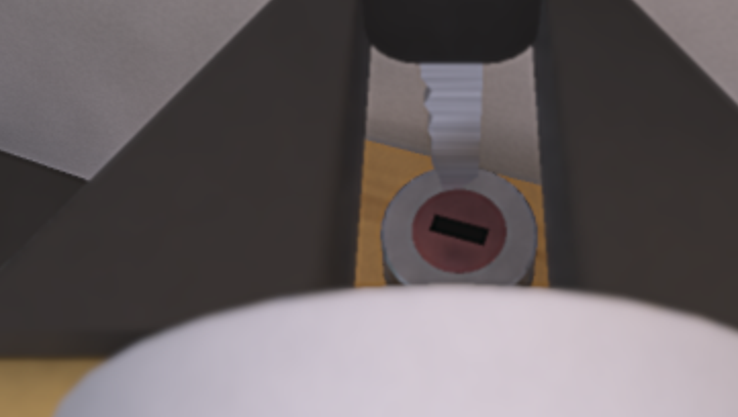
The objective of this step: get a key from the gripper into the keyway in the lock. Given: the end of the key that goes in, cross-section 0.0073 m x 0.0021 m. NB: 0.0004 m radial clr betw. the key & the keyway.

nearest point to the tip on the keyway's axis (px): (459, 191)
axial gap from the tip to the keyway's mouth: 9.4 mm
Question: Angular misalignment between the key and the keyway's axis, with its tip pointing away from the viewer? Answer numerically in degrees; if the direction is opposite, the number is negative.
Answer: 0.5
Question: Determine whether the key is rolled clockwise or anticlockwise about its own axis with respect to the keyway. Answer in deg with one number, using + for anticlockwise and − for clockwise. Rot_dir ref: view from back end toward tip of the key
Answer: 17.3
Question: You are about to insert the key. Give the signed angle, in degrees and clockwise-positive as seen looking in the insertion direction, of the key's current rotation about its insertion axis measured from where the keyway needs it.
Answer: -17.3°
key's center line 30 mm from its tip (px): (451, 33)
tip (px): (450, 182)
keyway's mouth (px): (459, 230)
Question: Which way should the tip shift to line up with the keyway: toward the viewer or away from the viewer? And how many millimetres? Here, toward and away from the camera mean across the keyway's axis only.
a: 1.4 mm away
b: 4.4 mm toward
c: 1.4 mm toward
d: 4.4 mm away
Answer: c
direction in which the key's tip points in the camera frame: [0.00, 0.72, 0.70]
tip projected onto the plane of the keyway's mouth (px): (450, 220)
